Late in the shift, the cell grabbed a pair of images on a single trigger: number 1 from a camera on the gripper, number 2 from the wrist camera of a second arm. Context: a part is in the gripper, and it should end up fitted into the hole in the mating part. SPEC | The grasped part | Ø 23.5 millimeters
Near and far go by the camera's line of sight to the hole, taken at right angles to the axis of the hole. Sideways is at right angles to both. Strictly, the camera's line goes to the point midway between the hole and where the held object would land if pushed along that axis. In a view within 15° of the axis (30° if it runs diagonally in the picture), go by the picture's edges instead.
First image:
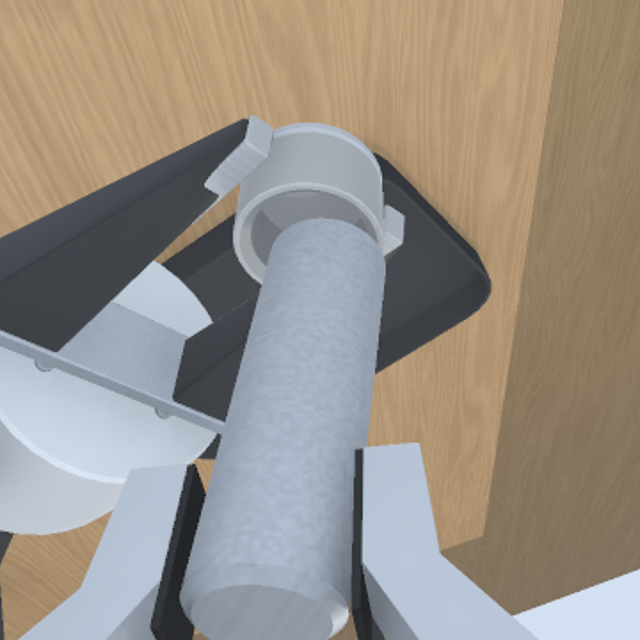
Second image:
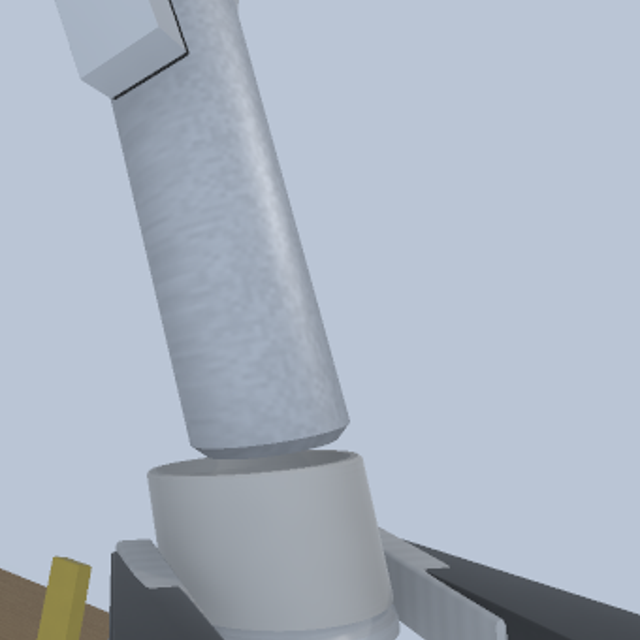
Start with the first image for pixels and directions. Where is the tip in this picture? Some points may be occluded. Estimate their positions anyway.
(329, 258)
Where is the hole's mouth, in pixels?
(309, 245)
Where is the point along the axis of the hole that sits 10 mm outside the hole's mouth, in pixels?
(307, 277)
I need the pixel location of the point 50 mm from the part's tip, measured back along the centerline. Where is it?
(294, 449)
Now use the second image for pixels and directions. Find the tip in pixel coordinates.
(270, 445)
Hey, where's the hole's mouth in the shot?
(248, 462)
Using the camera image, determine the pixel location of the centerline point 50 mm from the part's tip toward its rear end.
(194, 144)
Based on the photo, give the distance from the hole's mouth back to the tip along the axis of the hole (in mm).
1.9 mm
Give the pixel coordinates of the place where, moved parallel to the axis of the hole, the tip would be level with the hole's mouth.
(272, 458)
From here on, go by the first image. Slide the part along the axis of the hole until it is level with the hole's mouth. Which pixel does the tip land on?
(329, 253)
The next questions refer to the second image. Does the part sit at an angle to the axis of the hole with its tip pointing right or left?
right
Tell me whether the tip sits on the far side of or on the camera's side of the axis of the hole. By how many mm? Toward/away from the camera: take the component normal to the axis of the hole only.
far side, 2.7 mm
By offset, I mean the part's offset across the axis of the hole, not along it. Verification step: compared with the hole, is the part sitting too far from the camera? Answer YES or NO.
YES
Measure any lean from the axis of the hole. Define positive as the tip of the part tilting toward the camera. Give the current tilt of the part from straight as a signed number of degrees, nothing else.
-4.1
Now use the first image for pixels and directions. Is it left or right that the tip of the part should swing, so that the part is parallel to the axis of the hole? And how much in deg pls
left, 5.2°
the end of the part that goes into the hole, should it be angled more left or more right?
left
